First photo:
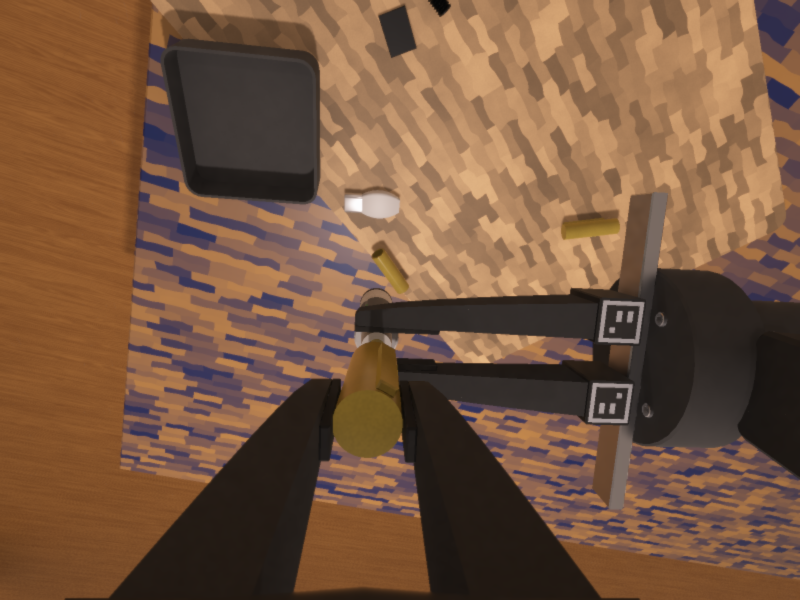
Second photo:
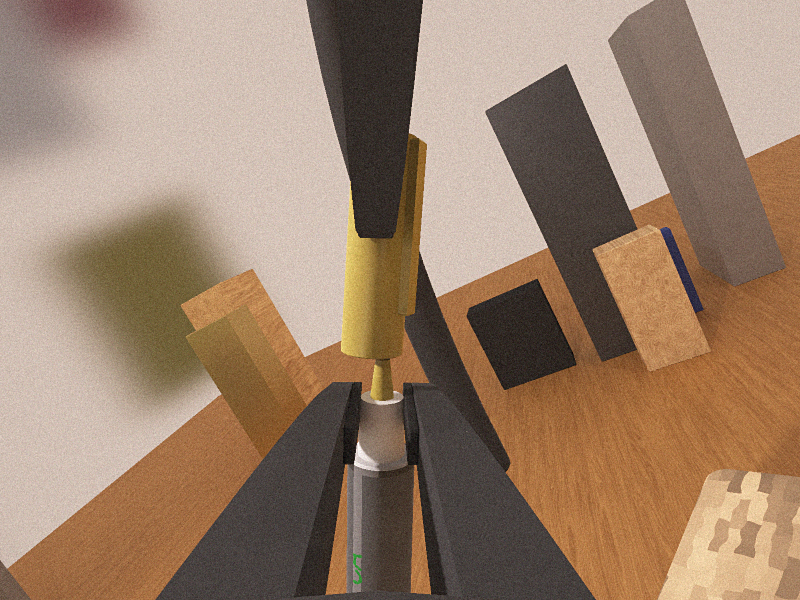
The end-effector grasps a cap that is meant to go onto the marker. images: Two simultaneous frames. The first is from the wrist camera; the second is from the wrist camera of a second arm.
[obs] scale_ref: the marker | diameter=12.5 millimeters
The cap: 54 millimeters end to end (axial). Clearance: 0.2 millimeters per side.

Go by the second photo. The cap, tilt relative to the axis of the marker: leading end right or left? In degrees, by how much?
left, 3 degrees
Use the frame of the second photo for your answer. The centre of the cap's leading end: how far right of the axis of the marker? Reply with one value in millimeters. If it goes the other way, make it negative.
-3
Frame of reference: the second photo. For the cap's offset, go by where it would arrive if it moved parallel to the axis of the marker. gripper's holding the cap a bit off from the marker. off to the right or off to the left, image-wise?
to the left
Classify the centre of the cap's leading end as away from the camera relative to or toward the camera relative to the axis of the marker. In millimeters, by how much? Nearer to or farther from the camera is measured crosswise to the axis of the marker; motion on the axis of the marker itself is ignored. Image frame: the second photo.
away, 1 mm
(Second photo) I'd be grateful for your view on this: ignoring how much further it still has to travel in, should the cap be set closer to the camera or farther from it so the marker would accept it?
closer
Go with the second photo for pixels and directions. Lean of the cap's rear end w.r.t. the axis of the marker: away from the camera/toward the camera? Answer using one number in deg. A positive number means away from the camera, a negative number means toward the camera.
1
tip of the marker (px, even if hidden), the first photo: (376, 354)
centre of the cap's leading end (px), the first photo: (373, 364)
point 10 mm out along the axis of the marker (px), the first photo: (376, 363)
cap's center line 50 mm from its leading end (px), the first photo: (368, 417)
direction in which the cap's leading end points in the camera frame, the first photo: [-0.03, -0.11, 0.99]
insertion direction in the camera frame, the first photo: [-0.05, -0.16, 0.99]
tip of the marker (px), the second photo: (382, 358)
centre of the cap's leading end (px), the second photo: (371, 351)
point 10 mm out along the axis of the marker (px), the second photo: (383, 320)
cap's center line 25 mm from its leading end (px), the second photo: (377, 255)
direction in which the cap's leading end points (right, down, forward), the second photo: [-0.07, 0.99, 0.11]
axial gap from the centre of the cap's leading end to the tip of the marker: 2 mm
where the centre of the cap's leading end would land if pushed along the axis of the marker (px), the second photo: (371, 357)
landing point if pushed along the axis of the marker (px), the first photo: (373, 362)
